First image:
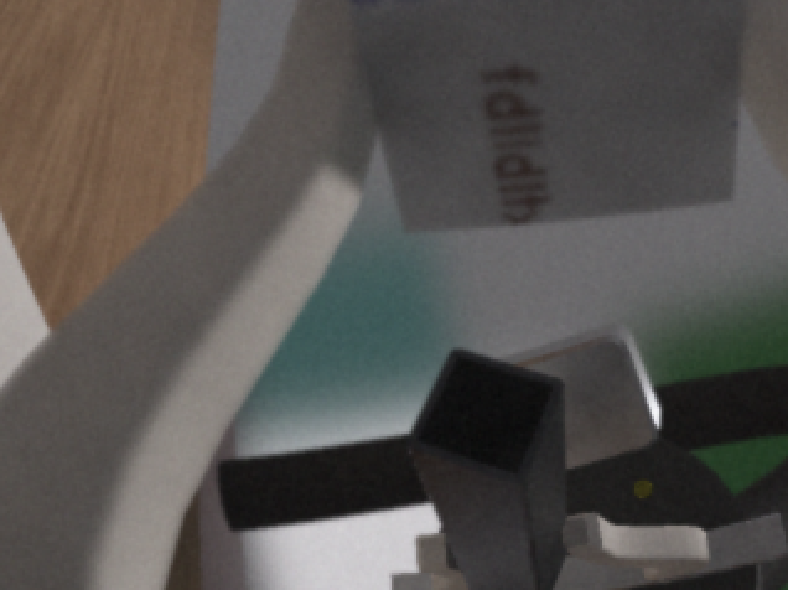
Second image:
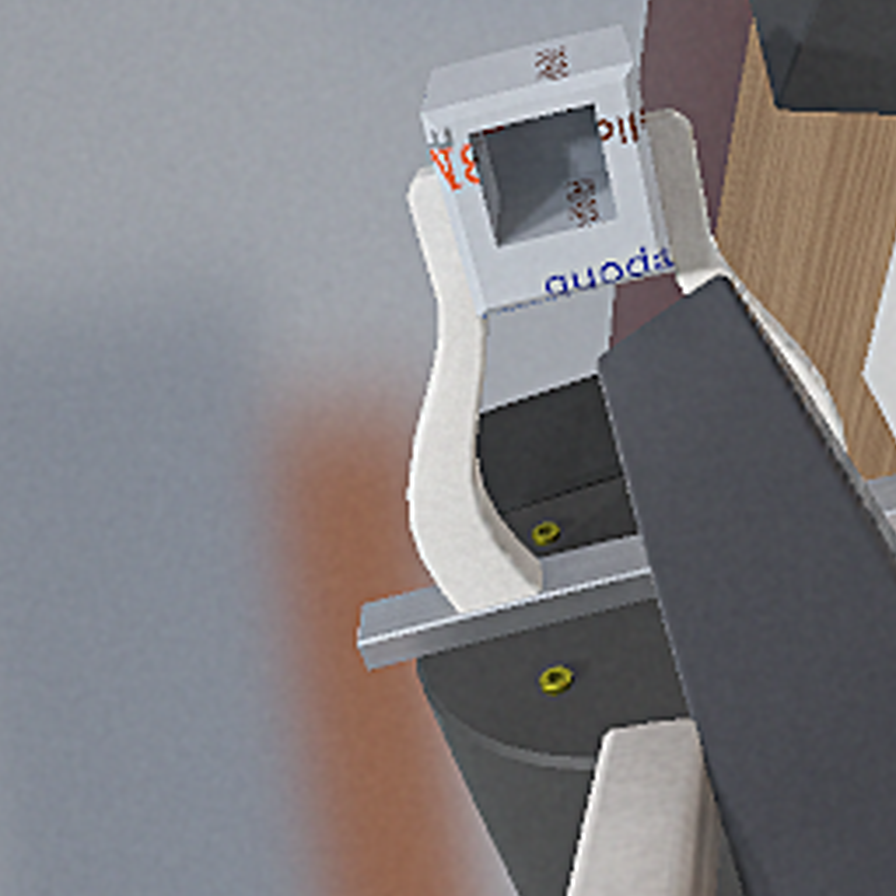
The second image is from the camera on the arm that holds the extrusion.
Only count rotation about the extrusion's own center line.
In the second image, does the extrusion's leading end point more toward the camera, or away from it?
Away
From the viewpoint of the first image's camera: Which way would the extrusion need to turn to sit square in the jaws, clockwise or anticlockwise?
Anticlockwise
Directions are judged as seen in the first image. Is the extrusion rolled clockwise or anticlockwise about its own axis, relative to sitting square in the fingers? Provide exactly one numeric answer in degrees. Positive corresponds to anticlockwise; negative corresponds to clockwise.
-24
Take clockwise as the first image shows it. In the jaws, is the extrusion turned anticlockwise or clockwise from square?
Clockwise
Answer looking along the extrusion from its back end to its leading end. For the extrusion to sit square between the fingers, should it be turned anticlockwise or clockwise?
Clockwise
